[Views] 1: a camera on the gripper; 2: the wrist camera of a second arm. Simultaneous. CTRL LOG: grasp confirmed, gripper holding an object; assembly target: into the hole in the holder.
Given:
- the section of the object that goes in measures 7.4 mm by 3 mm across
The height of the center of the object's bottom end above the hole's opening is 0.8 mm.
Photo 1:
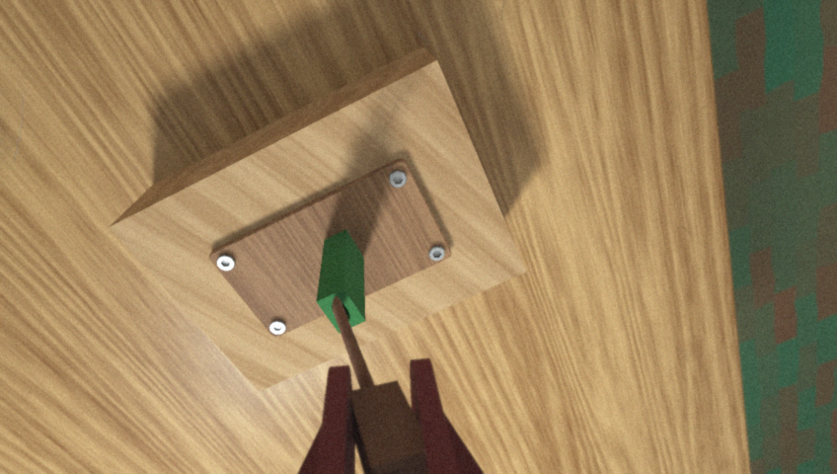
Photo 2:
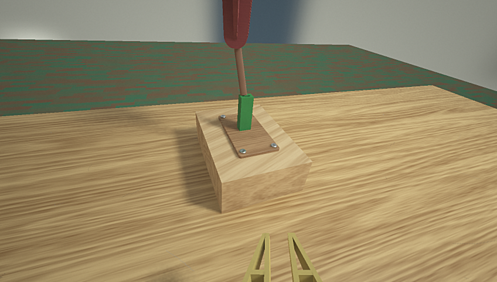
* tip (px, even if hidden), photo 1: x=337, y=306
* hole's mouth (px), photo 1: x=341, y=311
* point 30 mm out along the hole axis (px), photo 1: x=338, y=379
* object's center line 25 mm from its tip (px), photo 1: x=350, y=342
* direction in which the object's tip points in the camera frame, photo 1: [-0.31, -0.25, 0.92]
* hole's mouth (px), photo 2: x=246, y=95
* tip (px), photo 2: x=243, y=95
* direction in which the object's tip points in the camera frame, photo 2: [0.12, 0.91, 0.40]
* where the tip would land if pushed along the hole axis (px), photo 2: x=243, y=95
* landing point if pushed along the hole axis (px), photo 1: x=337, y=305
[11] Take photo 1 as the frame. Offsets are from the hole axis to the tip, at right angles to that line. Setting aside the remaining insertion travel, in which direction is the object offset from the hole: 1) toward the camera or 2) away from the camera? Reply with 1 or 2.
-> 1
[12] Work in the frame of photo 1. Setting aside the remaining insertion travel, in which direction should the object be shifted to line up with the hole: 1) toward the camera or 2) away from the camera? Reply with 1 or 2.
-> 2
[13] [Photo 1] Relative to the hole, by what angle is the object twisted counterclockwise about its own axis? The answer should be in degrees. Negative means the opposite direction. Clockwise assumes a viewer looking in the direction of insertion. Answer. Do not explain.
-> -24
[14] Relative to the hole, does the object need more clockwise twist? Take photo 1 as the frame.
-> No.
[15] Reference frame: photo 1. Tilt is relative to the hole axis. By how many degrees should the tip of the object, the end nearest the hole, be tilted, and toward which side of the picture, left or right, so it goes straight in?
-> 10° to the right
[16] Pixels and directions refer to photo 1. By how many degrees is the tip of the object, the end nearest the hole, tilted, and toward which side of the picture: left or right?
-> 10° to the left
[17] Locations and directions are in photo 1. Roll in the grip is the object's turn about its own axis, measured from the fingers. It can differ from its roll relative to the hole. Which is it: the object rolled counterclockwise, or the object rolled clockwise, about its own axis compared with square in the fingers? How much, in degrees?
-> counterclockwise, 1°
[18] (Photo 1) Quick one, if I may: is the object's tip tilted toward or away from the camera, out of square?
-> Away
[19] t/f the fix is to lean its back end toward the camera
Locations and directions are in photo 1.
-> false
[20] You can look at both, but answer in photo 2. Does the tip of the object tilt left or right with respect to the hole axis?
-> right
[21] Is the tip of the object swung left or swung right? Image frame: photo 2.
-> It's swung right.
